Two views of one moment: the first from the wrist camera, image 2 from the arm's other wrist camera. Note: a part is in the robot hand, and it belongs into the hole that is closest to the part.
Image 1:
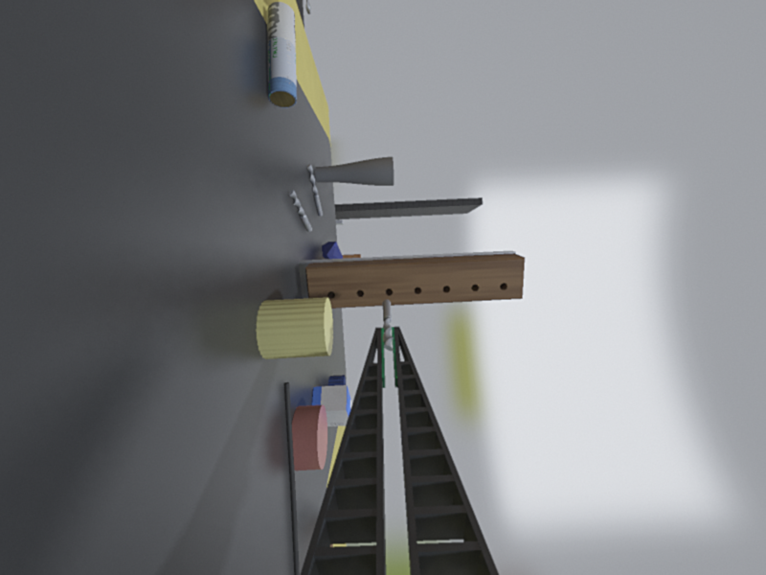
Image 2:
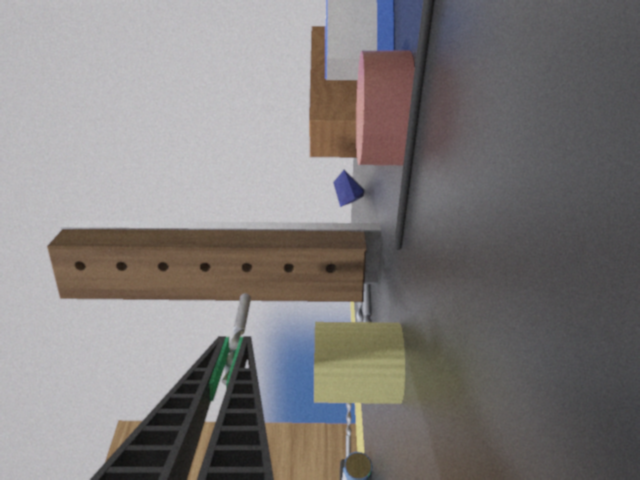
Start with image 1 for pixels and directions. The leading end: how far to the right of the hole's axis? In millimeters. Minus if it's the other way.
-2
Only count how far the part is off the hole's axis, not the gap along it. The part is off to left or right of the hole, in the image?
Left
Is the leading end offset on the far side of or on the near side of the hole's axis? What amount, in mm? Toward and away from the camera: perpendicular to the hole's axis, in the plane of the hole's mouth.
0 mm
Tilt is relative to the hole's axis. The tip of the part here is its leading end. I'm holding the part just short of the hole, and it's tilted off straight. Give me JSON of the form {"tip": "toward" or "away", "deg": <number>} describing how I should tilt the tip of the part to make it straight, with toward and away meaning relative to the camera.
{"tip": "away", "deg": 3.8}
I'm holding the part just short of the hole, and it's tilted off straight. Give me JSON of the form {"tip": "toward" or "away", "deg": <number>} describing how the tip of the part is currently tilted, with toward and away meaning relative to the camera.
{"tip": "toward", "deg": 3.8}
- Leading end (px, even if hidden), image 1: [386, 302]
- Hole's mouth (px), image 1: [388, 292]
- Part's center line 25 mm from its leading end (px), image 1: [387, 320]
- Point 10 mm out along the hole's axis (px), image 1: [389, 296]
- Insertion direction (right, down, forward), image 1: [-0.02, -0.25, 0.97]
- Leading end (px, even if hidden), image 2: [245, 297]
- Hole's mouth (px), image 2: [247, 267]
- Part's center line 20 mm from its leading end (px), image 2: [239, 325]
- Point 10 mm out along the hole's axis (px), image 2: [244, 280]
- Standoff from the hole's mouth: 23 mm
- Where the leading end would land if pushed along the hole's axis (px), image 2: [252, 268]
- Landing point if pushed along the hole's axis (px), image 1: [385, 292]
